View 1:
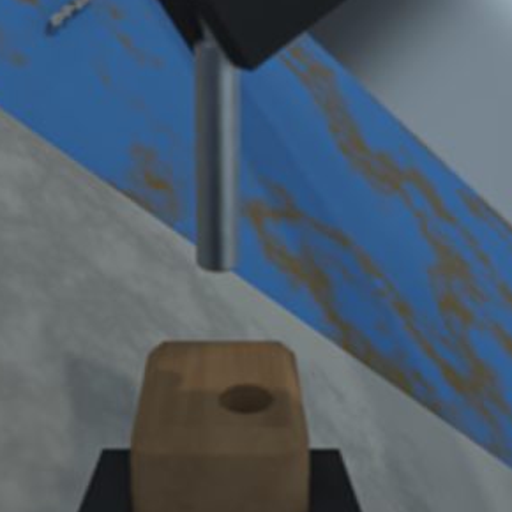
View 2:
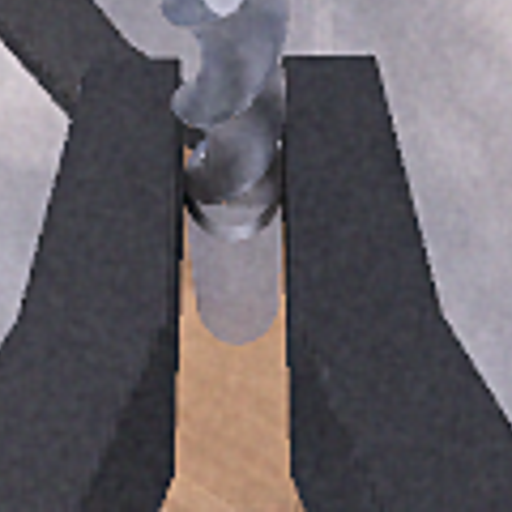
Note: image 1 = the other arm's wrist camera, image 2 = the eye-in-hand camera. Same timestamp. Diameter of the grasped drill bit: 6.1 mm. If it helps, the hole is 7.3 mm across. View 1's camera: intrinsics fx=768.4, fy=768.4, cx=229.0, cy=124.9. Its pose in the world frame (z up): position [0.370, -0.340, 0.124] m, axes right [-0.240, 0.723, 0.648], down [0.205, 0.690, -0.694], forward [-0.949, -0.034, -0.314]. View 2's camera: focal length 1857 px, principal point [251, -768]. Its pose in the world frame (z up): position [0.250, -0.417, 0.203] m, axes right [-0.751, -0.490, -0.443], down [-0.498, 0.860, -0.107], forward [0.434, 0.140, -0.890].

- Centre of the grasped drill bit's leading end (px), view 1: [217, 265]
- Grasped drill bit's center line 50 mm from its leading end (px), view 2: [229, 88]
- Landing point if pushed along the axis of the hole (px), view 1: [217, 369]
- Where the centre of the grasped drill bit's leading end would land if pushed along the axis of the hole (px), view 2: [239, 342]
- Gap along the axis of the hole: 16 mm
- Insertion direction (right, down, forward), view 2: [0.00, 0.65, 0.76]
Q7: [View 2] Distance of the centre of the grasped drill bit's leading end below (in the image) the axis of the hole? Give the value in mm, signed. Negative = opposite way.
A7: 0
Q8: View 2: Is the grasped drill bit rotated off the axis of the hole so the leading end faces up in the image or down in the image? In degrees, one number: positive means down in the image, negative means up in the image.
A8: 0
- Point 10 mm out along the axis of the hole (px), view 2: [126, 317]
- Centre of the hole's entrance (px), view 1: [245, 397]
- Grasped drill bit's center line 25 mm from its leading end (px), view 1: [216, 91]
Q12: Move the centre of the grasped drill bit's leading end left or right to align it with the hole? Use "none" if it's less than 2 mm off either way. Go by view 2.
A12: Left
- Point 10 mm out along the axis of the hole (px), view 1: [246, 330]
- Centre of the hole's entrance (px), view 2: [133, 343]
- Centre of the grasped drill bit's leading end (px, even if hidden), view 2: [237, 298]
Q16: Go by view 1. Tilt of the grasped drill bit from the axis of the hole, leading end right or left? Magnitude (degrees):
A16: 0°
